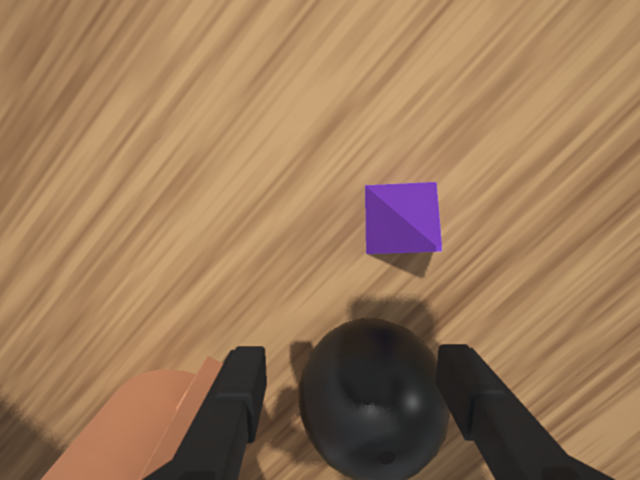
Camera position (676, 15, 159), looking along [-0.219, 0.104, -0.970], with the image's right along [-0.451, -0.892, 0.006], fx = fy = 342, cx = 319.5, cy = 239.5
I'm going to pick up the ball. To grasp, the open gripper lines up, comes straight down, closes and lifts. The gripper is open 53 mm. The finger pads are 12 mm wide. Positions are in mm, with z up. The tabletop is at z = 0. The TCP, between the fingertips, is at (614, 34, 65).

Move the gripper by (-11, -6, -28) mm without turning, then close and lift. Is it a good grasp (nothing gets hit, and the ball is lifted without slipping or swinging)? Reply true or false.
false
